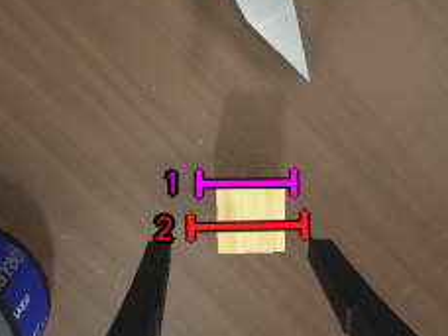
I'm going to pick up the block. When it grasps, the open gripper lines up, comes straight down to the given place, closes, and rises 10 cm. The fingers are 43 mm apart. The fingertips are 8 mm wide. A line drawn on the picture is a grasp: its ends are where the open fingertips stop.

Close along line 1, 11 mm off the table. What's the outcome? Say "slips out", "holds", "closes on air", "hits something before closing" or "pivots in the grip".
holds
